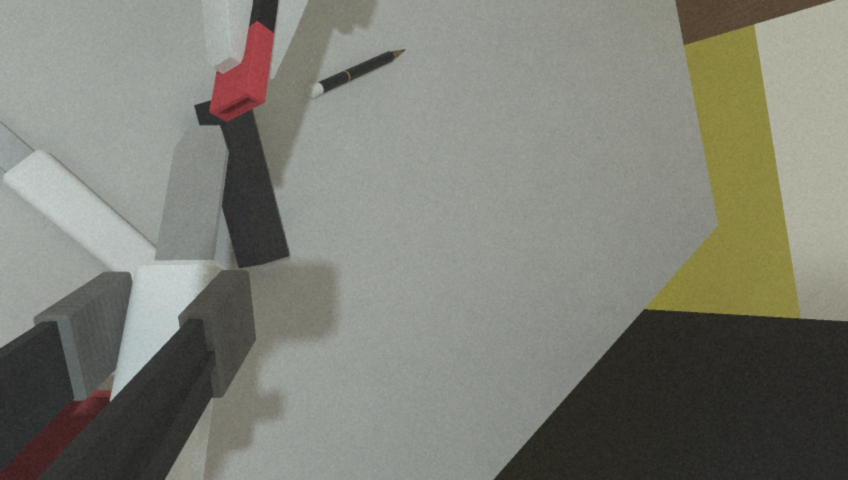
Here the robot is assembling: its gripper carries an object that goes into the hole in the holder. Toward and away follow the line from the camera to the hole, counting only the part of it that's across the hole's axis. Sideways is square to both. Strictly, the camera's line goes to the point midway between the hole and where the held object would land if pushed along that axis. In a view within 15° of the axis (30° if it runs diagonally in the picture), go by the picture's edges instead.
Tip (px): [205, 126]
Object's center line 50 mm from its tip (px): [179, 292]
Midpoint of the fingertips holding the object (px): [181, 306]
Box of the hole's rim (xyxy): [216, 96, 257, 118]
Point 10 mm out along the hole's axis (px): [232, 135]
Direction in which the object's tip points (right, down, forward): [-0.02, -0.93, 0.37]
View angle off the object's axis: 58°
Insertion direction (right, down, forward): [0.01, -0.94, 0.35]
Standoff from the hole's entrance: 1.16 cm
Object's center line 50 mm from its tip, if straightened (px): [175, 293]
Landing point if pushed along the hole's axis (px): [211, 93]

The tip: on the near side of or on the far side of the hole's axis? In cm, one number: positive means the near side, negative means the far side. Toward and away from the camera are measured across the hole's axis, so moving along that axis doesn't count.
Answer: 0.48

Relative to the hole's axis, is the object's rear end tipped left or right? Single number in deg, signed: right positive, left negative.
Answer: 1

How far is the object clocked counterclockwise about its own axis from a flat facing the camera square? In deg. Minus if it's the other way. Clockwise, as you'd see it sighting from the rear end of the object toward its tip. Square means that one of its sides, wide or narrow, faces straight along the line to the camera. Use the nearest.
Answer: 24

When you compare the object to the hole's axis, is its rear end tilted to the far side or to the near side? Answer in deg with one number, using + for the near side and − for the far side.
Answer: 2

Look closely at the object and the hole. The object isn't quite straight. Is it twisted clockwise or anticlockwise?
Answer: clockwise
